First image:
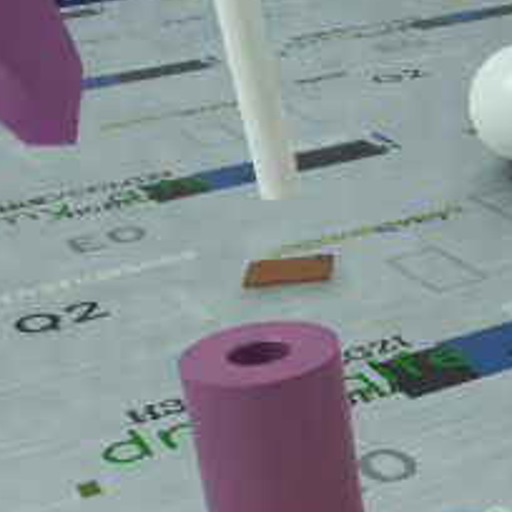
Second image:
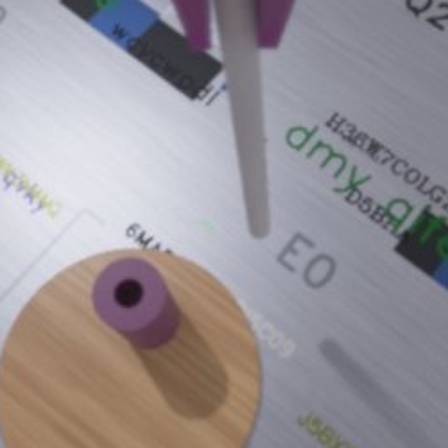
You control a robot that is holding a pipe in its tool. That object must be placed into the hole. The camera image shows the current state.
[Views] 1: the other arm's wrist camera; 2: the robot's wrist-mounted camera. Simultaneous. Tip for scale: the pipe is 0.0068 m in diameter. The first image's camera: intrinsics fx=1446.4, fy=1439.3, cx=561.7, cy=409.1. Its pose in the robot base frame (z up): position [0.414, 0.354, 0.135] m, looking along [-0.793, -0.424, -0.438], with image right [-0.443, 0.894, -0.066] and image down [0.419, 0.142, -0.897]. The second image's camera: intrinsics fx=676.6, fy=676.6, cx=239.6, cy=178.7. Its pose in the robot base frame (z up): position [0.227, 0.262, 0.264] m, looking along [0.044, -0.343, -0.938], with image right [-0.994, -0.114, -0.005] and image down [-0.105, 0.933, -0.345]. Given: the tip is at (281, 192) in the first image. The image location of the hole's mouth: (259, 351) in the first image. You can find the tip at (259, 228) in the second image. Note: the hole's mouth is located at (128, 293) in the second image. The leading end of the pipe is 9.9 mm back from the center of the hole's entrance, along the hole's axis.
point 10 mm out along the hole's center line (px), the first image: (247, 286)
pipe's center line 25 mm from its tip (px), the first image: (247, 43)
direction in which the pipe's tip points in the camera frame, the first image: [0.13, 0.87, 0.47]
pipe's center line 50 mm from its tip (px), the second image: (252, 161)
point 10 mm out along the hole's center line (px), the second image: (123, 286)
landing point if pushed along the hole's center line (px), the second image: (258, 237)
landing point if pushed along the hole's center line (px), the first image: (290, 248)
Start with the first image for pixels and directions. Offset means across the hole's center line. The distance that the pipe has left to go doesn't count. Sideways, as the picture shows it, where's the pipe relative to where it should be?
Too far right
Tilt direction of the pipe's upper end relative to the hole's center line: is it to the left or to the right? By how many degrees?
left, 4 degrees
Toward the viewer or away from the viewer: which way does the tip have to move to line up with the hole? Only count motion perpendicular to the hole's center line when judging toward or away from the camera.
toward
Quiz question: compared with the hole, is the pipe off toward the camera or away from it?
Away from it
